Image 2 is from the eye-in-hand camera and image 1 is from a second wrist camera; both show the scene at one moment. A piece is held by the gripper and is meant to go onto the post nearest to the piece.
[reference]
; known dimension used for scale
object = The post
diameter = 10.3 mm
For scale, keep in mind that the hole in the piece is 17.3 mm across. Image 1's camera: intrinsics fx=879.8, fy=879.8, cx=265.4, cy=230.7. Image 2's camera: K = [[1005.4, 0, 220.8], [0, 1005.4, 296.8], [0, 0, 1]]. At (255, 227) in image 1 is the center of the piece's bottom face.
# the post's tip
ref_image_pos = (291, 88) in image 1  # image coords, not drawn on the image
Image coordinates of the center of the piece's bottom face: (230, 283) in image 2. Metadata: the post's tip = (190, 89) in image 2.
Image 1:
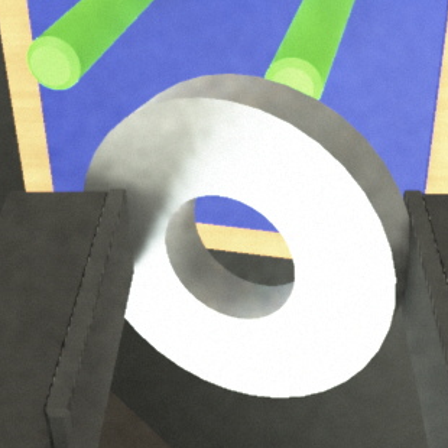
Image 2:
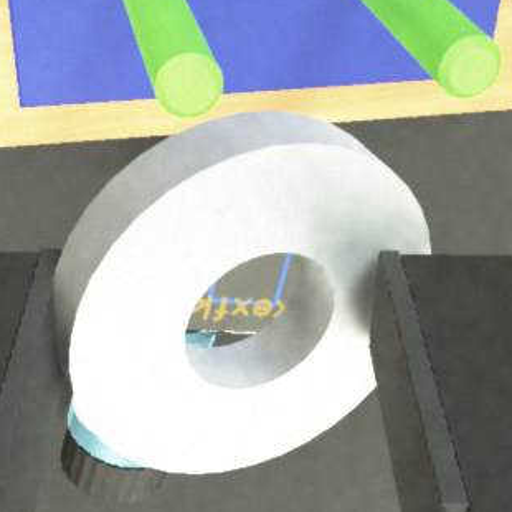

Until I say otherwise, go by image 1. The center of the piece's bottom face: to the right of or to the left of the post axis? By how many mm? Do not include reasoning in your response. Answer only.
2.7 mm right
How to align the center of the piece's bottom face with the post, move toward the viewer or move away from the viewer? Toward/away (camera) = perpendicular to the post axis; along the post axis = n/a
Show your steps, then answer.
Image 1: leading end at (255, 227), post at (291, 88)
Image 2: leading end at (230, 283), post at (190, 89)
Let g be the gap along the axis, d the offset away from image 1's camera, and s the offset to the right in image 1
s ≈ 2.7 mm
In image 1 it looks 17.8 mm out along the axis: 0.43 g + 0.9 d - 0.02 s = 17.8
In image 2 it looks 20.9 mm out along the axis: 0.42 g - 0.7 d - 0.57 s = 20.9
Solving: g = 48.1 mm, d = -3.2 mm
Final answer: away
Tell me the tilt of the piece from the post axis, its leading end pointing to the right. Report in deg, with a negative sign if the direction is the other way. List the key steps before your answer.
Leading end at (255, 227)
10 mm back along its center line: (220, 268)
If it were straight, that would be at (237, 273)
The difference has a component of 17.6 px to the left
At about 8.52 px/mm, that's 17.6 / 8.52 = 2.1 mm
Its back end leans asin(2.1 / 10) = 12° that way, so its leading end points to the right
Final answer: 12
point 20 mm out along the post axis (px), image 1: (269, 140)
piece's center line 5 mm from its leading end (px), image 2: (249, 308)
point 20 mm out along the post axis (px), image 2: (215, 150)
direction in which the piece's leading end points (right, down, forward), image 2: [-0.39, -0.55, 0.74]
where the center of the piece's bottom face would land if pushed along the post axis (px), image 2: (167, 104)
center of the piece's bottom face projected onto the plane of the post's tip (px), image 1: (312, 79)
